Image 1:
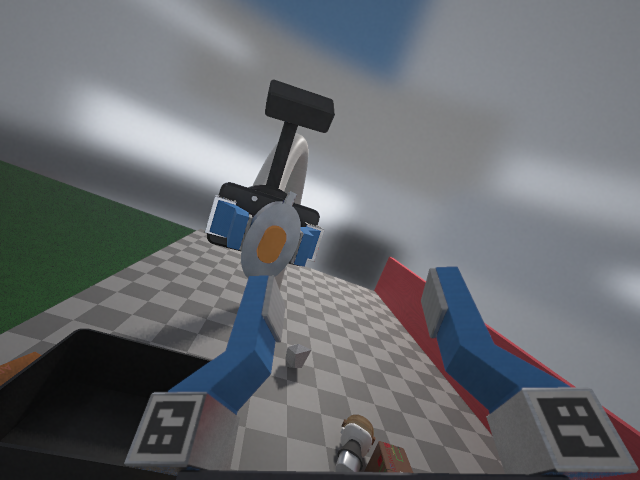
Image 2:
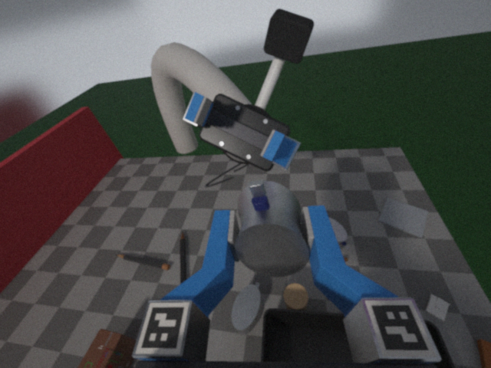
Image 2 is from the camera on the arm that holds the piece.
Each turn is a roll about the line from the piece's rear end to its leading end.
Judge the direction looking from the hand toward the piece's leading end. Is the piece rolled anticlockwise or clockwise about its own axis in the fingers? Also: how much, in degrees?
8° anticlockwise

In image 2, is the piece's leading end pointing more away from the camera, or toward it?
Away

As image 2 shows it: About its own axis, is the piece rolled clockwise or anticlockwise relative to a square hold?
Anticlockwise

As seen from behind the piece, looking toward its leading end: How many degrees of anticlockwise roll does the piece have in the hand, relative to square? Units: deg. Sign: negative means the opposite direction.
8
